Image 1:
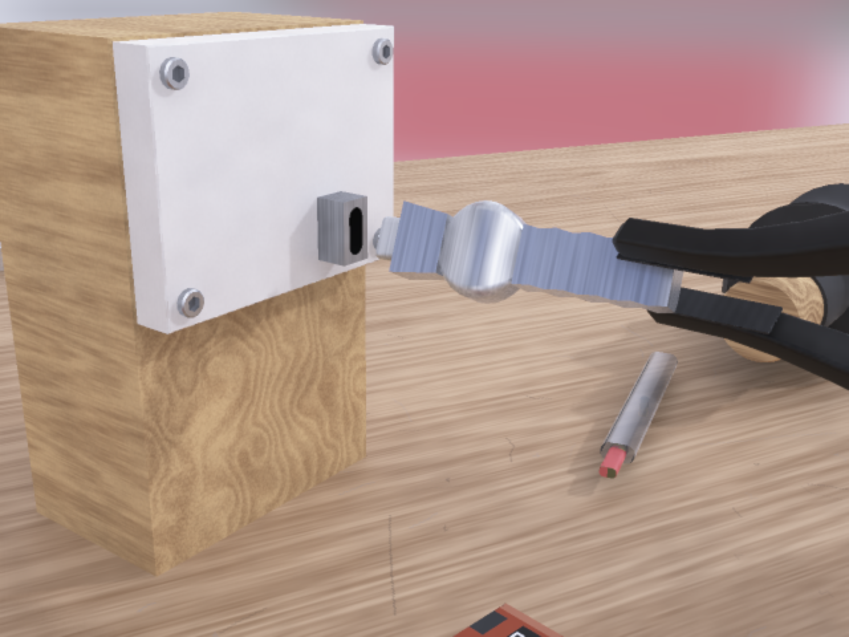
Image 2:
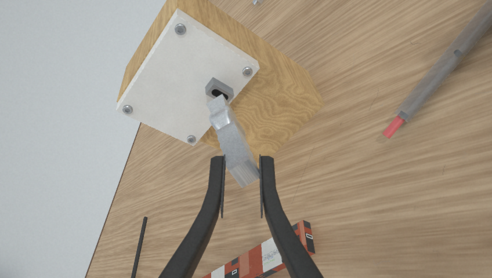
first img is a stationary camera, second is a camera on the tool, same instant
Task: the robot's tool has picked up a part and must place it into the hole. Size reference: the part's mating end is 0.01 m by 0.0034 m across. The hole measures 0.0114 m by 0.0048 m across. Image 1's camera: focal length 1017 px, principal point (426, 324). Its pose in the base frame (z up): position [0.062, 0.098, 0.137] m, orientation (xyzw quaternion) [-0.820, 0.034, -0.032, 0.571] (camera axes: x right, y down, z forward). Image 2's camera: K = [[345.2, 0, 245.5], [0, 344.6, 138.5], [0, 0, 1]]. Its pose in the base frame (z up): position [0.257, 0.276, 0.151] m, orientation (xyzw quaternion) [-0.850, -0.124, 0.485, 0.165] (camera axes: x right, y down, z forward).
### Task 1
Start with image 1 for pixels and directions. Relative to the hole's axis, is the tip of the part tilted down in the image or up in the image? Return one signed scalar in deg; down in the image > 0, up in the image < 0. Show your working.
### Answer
Tip at (382, 237)
50 mm back along its center line: (594, 268)
If it were straight, that would be at (577, 280)
The difference has a component of 15.0 px up in the image
At about 4.94 px/mm, that's 15.0 / 4.94 = 3.0 mm
Its back end leans asin(3.0 / 50) = 3° that way, so its tip points down in the image
Answer: +3

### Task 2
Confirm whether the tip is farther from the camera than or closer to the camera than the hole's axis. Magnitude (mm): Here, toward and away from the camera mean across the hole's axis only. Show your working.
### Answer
Image 1: tip at (382, 237), hole at (356, 231)
Image 2: tip at (219, 104), hole at (220, 95)
Let g be the gap along the axis, d the offset away from image 1's camera, and s the offset downward in image 1
s ≈ 0.1 mm
In image 1 it looks 6.1 mm out along the axis: 0.78 g + 0.63 d = 6.1
In image 2 it looks -1.0 mm across the axis (right is positive): 0.87 d + 0.5 s = -1.0
Solving: g = 8.8 mm, d = -1.2 mm
Answer: 1.2 mm closer

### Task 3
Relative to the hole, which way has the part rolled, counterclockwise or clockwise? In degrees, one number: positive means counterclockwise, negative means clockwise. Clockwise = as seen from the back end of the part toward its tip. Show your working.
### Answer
Across its tip, its midline runs from (378, 257) to (386, 217)
Matched to the hole, that would run from (382, 257) to (382, 217)
So it's rolled about 25° clockwise
Answer: -25

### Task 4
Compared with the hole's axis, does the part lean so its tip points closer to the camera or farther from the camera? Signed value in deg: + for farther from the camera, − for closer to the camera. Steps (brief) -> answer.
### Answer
If it were straight, the part would be seen about 53° from end-on
It's seen about 62° from end-on
Its back end leans 62 - 53 = 9° farther from the camera, so its tip points closer to the camera
Answer: -9

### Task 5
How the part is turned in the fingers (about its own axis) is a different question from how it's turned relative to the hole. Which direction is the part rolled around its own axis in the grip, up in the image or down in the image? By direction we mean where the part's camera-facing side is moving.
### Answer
down

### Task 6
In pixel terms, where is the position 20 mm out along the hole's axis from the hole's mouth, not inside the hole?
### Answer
(424, 246)

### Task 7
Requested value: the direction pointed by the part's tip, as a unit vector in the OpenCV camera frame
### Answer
[-0.90, -0.16, 0.41]

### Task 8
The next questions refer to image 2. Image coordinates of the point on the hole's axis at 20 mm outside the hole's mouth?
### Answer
(222, 114)

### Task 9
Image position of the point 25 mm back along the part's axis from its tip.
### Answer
(227, 125)

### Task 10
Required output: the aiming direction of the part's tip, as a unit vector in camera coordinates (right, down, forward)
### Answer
[-0.23, -0.52, 0.82]

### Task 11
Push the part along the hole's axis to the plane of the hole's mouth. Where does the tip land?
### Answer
(218, 96)

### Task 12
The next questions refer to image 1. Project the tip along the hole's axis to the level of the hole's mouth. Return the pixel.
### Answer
(352, 231)

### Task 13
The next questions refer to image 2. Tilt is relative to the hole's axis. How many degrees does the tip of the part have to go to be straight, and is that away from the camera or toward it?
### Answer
8°, toward the camera

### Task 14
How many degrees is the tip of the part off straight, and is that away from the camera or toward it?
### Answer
8°, away from the camera

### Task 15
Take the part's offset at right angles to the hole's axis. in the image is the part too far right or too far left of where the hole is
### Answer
too far left

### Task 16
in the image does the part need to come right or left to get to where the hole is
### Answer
right
